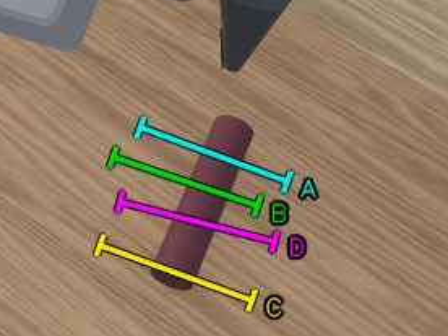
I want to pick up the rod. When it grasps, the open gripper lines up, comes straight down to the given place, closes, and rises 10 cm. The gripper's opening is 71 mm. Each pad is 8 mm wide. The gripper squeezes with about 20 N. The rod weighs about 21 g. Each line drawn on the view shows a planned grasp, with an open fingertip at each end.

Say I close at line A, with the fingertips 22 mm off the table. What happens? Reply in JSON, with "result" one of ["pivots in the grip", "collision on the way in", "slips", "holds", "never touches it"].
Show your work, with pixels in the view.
Open fingertips: (140, 127) and (287, 181)
Way in: clear.
Between the pads: nothing. They close 3 mm short of it.
Answer: {"result": "never touches it"}
